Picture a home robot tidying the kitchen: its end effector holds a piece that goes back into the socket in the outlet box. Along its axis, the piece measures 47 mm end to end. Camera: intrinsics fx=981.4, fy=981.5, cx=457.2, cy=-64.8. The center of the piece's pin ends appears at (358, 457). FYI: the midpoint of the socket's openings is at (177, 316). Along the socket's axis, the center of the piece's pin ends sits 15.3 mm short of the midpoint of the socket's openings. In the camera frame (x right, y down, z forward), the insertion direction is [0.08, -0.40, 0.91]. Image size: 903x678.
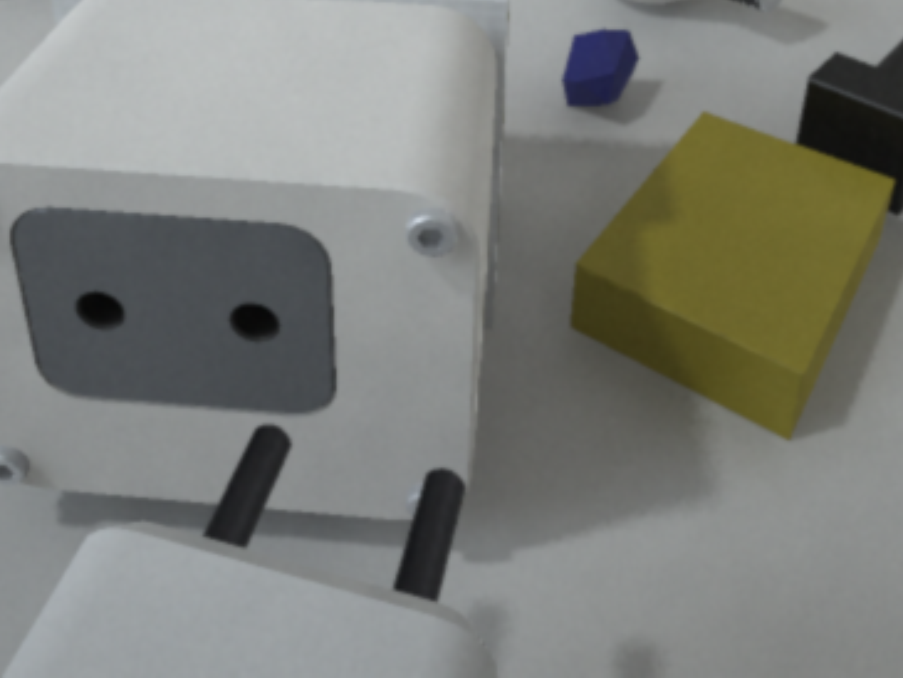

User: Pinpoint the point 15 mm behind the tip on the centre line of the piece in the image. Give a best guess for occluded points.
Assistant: (306, 599)
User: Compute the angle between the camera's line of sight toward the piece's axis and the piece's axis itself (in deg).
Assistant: 55
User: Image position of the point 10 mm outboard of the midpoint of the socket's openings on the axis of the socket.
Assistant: (146, 385)
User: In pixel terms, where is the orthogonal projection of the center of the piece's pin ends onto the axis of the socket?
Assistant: (128, 425)
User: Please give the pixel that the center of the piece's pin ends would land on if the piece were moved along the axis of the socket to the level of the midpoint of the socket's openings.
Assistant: (380, 343)
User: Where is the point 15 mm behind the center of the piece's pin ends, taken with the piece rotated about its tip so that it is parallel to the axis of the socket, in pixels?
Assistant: (330, 603)
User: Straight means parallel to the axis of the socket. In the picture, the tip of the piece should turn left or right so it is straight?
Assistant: left
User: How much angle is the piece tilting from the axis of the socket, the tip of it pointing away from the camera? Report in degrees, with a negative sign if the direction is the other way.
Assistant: -3
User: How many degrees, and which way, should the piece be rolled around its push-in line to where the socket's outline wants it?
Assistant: 2° counterclockwise.
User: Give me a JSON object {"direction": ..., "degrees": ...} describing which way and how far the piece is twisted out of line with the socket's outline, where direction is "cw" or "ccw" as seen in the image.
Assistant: {"direction": "cw", "degrees": 2}
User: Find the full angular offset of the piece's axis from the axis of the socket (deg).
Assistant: 9
